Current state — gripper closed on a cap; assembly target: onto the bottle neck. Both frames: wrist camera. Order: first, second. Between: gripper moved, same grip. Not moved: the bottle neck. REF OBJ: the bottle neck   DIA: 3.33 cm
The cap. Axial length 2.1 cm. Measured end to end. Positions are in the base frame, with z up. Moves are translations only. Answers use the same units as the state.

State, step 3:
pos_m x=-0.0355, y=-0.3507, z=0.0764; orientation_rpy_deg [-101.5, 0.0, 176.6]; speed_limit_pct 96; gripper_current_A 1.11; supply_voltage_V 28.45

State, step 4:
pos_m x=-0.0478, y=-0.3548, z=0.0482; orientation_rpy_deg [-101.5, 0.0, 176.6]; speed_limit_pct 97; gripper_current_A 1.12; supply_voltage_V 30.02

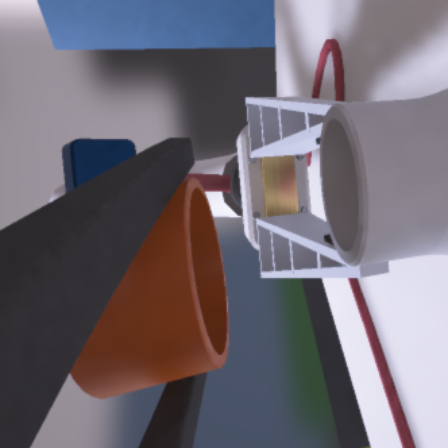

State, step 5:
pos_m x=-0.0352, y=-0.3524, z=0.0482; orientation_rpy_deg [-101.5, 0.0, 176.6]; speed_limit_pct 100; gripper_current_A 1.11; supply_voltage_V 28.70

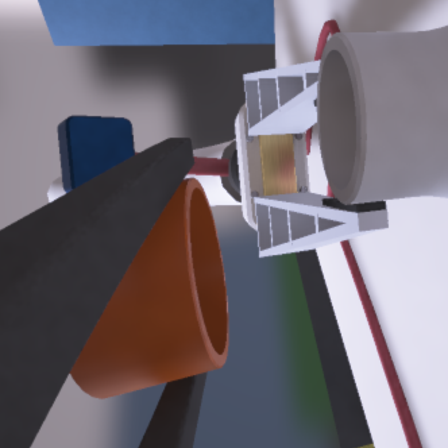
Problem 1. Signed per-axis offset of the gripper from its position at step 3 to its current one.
x=0.0003, y=-0.0017, z=-0.0282
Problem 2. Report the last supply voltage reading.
28.70 V
